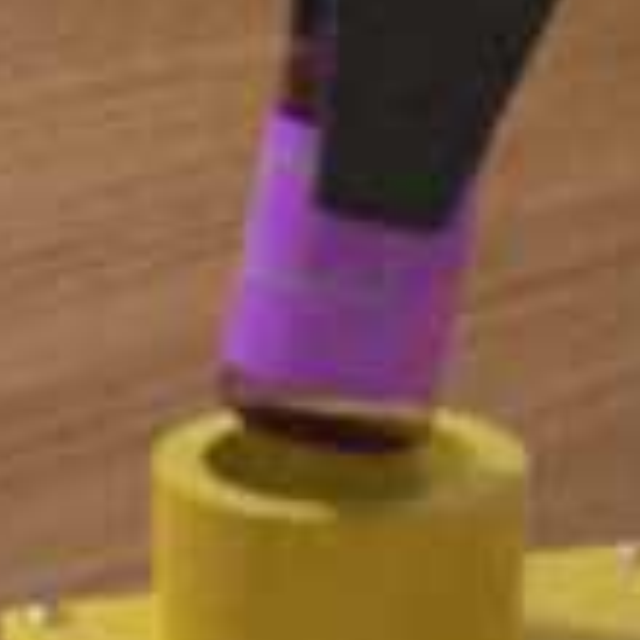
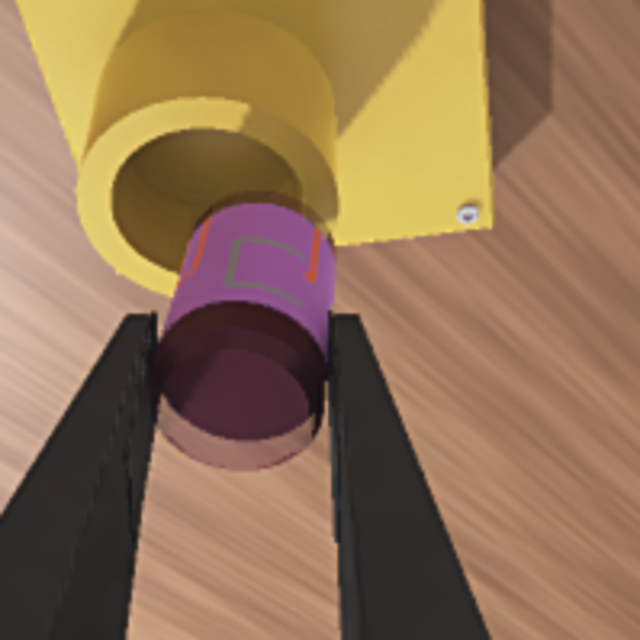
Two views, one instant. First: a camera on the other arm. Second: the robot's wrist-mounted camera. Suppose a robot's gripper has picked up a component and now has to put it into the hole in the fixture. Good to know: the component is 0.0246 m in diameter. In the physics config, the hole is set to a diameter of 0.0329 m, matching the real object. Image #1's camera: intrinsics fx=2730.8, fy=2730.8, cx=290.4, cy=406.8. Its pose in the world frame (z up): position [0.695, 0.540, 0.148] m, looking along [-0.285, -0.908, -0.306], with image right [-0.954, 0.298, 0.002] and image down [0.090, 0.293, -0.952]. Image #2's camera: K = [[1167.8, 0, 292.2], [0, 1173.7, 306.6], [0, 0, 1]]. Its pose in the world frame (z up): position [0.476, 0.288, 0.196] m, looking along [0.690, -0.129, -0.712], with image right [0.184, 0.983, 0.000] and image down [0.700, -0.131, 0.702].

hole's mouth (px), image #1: (340, 456)
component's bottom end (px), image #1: (320, 429)
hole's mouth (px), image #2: (208, 207)
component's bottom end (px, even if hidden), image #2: (263, 250)
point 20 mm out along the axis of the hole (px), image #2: (201, 290)
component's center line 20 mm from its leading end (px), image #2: (251, 316)
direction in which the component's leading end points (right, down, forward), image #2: [0.07, -0.54, 0.84]
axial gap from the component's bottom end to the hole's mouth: 7 mm
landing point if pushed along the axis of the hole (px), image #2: (264, 224)
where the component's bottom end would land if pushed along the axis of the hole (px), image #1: (320, 484)
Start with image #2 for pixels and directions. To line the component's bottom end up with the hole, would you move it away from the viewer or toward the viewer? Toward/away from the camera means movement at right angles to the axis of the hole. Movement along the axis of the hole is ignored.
toward
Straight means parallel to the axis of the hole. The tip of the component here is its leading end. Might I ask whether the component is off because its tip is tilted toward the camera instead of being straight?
No
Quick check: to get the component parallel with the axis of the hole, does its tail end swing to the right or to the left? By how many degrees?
5° right
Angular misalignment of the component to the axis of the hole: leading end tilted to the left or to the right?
right
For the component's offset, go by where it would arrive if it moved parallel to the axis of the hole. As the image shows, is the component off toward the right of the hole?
Yes
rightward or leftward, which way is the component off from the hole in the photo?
rightward
